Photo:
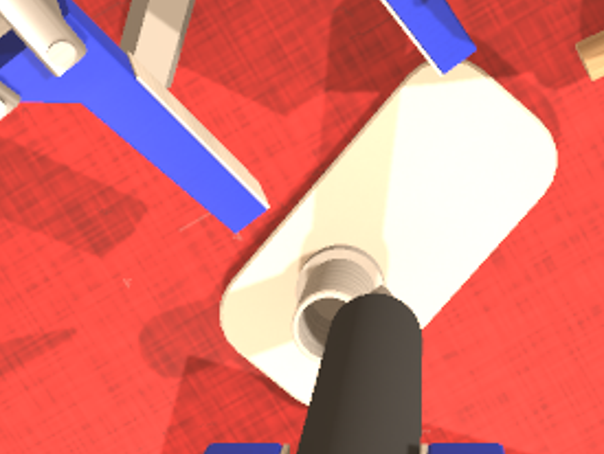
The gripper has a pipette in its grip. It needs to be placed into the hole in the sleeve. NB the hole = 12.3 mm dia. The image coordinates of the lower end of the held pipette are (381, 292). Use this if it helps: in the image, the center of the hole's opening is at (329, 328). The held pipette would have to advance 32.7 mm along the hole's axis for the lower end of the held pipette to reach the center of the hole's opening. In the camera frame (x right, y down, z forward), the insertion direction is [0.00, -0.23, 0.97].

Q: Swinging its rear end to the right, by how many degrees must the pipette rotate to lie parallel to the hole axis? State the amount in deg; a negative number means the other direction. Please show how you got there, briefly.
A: Tip at (381, 292)
50 mm back along its center line: (369, 378)
If it were straight, that would be at (367, 379)
The difference has a component of 2.5 px to the right
At about 7.64 px/mm, that's 2.5 / 7.64 = 0.3 mm
Its rear end leans asin(0.3 / 50) = 0° that way
So: 0

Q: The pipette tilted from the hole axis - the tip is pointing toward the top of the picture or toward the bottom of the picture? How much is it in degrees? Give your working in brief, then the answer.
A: Tip at (381, 292)
50 mm back along its center line: (369, 378)
If it were straight, that would be at (367, 379)
The difference has a component of 1.1 px toward the top of the picture
At about 7.31 px/mm, that's 1.1 / 7.31 = 0.2 mm
Its rear end leans asin(0.2 / 50) = 0° that way
So: 0°

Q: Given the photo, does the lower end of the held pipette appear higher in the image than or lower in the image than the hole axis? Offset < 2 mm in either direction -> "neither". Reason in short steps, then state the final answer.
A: Tip at (381, 292), hole at (329, 328)
Gap along the axis ≈ 32.7 mm
Pushed straight in, it lands at (388, 252)
Its miss has a component of 76.2 px toward the top of the picture
Scale that way ≈ 5.16 px/mm
Offset = 76.2 / 5.16 = 14.8 mm
So: Higher
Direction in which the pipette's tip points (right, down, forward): [-0.01, -0.23, 0.97]
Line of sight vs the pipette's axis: 13°
